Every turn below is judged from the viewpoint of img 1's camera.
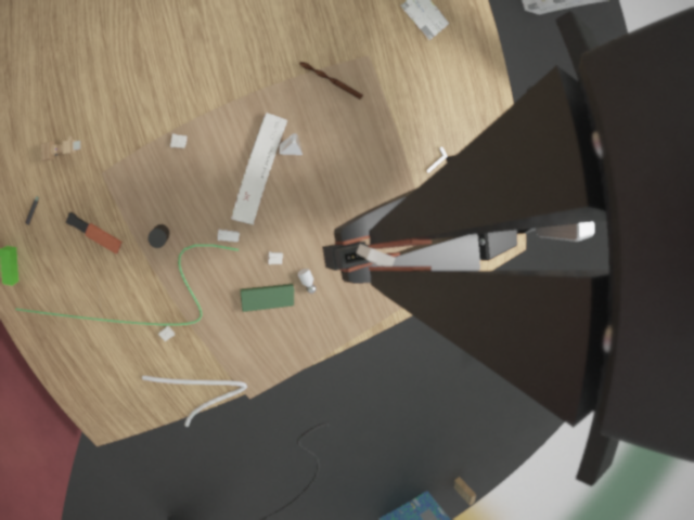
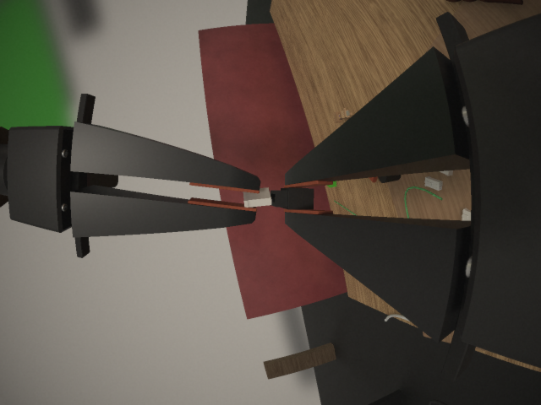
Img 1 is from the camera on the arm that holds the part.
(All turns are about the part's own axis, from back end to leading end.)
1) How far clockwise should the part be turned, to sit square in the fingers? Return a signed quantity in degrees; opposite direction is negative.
-20
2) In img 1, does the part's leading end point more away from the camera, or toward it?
Away
